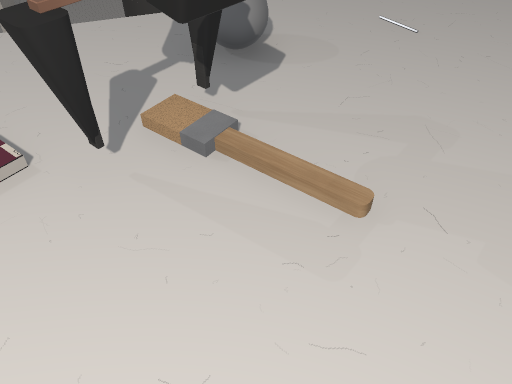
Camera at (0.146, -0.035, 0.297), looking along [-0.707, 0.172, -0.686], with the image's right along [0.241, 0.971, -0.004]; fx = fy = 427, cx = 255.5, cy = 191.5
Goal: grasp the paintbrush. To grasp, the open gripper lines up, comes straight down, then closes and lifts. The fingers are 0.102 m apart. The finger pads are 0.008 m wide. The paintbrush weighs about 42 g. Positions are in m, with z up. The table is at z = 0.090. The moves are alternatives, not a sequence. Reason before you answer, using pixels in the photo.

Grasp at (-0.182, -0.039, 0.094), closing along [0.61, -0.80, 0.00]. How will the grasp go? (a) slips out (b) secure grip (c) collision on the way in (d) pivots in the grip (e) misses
Open fingertips: (114, 138) and (203, 87)
Their height above the table: 0.004 m
Way in: clear.
The fingers overlap it by 0.008 m from their tips.
Width at the pads: 0.039 m
Once gripped, the pads press on it head-on.
Weight: about 42 g
Center of mass: (231, 142), 0.079 m horizontally from the middle of where it's gripped
The pads can hold that.
Answer: b

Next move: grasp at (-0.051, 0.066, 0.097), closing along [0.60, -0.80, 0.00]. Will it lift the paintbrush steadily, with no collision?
Open fingertips: (287, 231) and (368, 152)
Their height above the table: 0.007 m
Way in: clear.
The fingers overlap it by 0.005 m from their tips.
Width at the pads: 0.018 m
Once gripped, the pads press on it head-on.
Weight: about 42 g
Center of mass: (231, 142), 0.089 m horizontally from the middle of where it's gripped
The pads can hold that.
Answer: Yes
